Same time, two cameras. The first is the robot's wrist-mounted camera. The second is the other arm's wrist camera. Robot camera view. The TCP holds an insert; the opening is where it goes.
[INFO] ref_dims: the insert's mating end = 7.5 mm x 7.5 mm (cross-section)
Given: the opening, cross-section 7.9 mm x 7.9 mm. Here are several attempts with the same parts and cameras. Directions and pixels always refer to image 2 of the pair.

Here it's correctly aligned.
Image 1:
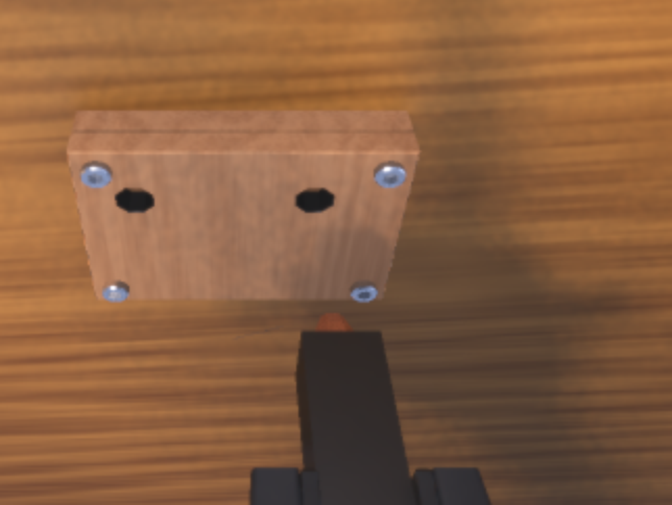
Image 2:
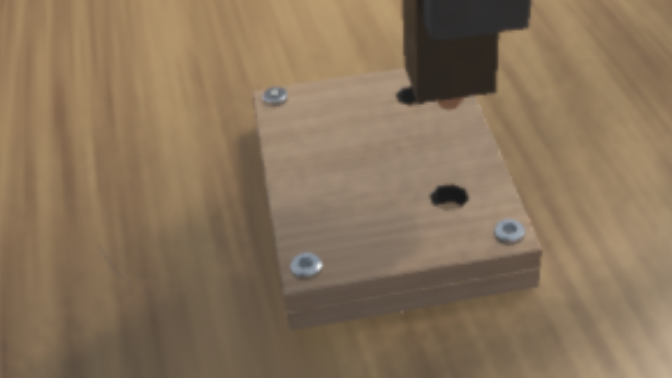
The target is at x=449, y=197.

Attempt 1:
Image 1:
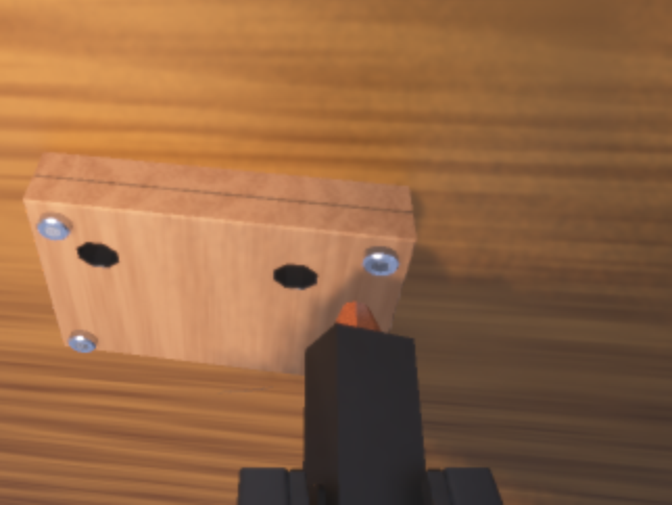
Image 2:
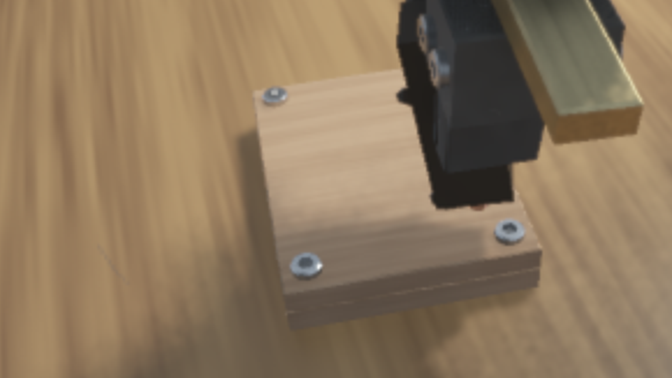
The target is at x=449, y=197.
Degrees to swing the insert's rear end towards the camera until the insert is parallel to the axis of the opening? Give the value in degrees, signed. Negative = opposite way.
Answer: -3
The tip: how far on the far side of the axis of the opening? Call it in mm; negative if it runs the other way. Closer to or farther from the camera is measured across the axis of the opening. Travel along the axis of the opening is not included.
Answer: -9
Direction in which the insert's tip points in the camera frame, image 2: [0.16, 0.64, 0.76]

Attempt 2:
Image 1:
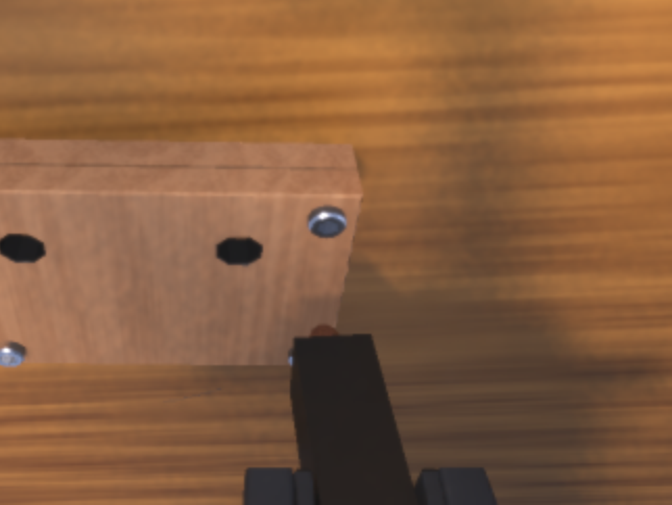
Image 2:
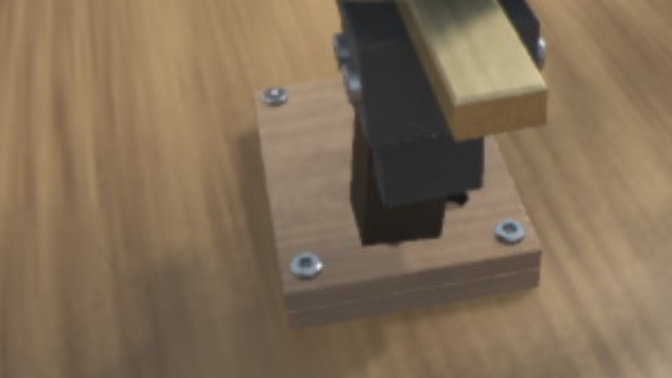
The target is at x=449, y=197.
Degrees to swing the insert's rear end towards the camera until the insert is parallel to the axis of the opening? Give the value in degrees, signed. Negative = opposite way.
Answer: -2
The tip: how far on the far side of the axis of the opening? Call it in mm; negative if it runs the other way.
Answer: -18
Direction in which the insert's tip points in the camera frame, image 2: [-0.11, 0.65, 0.75]

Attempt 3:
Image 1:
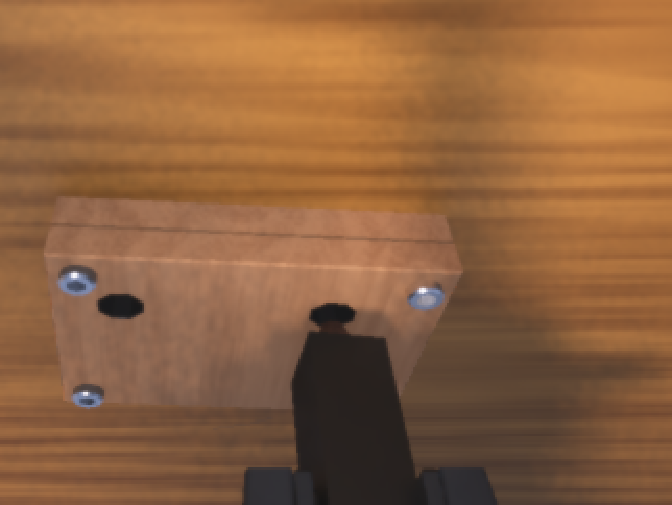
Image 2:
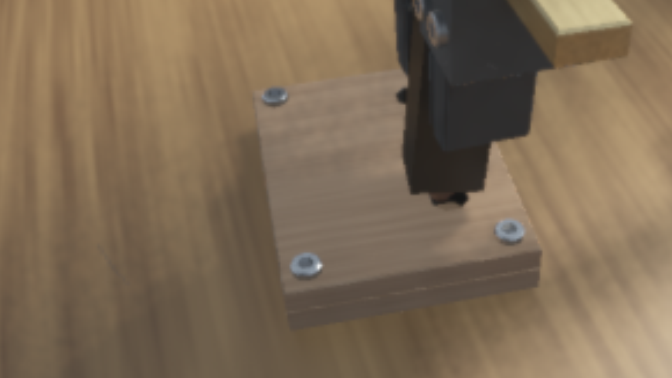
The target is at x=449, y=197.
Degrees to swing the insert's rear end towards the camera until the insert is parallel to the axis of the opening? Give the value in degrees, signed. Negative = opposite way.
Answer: 2
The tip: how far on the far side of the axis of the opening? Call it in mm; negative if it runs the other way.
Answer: -1
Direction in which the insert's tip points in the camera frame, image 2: [-0.10, 0.70, 0.71]

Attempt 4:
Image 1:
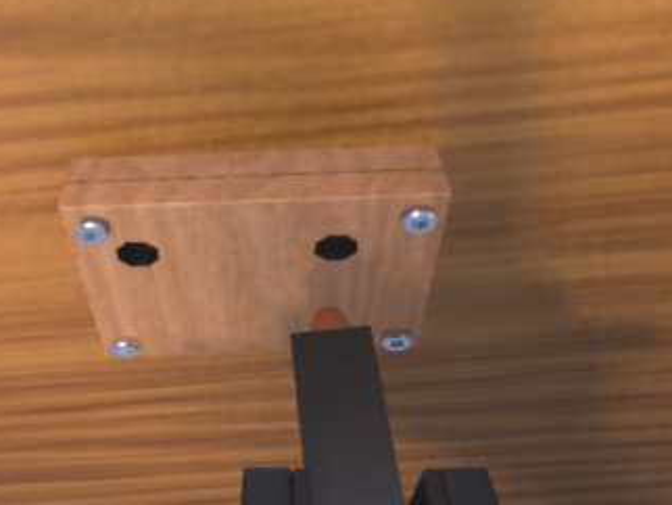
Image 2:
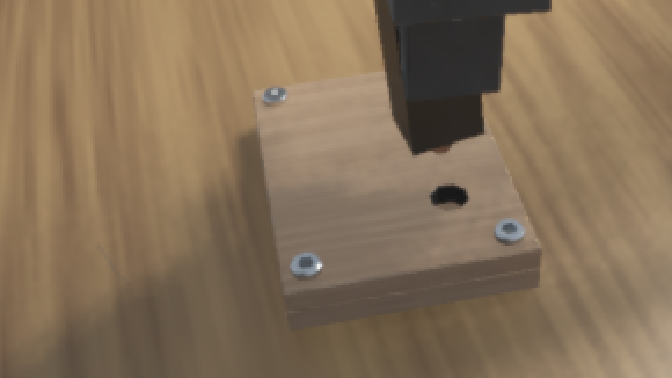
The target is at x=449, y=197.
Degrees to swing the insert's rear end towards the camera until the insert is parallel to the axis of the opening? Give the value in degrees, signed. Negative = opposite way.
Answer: -2
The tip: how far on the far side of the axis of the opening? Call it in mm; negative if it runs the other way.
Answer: 3
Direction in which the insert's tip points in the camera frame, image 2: [0.08, 0.64, 0.76]

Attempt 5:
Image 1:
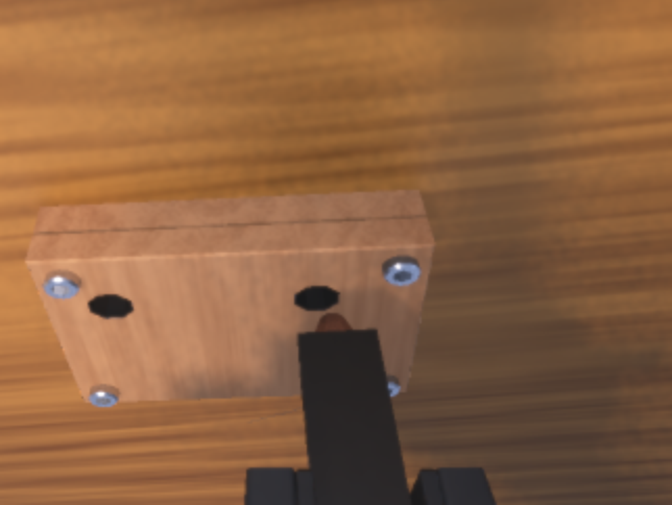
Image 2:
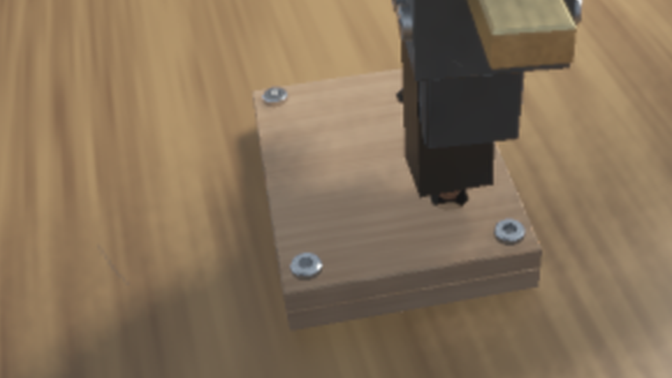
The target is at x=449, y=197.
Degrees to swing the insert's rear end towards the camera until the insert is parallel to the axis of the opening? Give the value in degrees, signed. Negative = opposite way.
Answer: 0
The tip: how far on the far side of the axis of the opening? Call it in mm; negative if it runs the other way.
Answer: -2
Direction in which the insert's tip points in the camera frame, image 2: [0.00, 0.68, 0.74]
